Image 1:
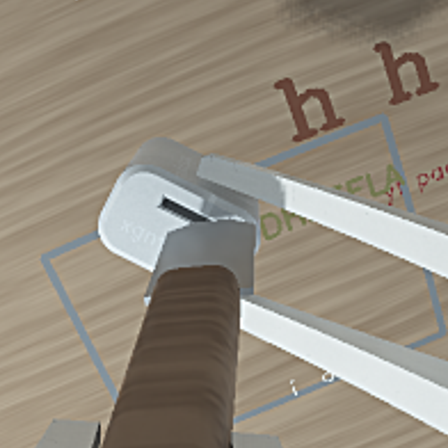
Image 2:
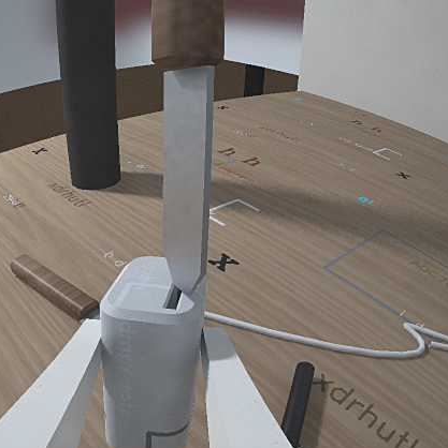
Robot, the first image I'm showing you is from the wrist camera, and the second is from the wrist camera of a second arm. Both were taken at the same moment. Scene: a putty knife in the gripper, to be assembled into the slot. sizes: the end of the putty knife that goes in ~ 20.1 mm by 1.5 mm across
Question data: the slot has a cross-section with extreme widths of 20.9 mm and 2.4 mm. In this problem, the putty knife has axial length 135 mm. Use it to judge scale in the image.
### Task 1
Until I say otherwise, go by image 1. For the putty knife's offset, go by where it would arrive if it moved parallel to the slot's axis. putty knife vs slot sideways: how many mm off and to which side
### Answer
2.7 mm, right
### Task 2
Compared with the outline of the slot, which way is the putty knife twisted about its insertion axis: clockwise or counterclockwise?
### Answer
It's twisted counterclockwise.
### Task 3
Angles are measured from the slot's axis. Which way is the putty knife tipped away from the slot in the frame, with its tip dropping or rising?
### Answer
rising
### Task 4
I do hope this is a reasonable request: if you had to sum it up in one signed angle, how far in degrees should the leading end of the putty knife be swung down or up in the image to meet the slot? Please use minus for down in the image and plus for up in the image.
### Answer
-2°
